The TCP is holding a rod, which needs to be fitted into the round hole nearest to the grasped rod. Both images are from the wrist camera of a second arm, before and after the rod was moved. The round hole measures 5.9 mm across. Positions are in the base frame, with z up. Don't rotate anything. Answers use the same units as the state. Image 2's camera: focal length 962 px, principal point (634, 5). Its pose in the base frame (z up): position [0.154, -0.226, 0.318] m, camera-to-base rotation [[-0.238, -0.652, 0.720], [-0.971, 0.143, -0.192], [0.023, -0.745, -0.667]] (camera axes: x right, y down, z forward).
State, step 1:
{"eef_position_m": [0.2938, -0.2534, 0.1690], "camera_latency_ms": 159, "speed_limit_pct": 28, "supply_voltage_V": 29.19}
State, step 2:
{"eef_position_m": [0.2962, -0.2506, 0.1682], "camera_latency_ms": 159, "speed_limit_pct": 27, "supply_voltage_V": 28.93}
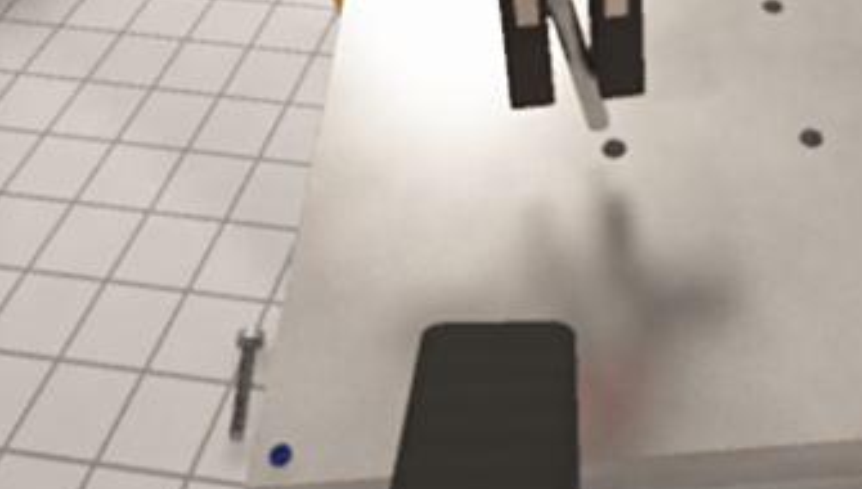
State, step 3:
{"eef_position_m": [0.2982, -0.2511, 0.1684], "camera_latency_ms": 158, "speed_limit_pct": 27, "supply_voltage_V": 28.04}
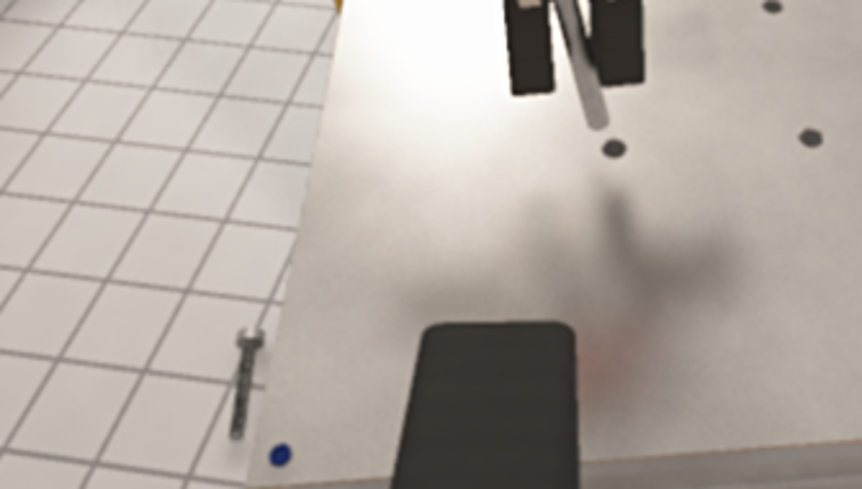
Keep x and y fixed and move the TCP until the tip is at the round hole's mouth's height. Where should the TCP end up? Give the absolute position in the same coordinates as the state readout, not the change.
[0.2982, -0.2511, 0.1583]
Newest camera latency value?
158 ms
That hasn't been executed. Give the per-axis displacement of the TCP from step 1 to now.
[0.0044, 0.0023, -0.0006]
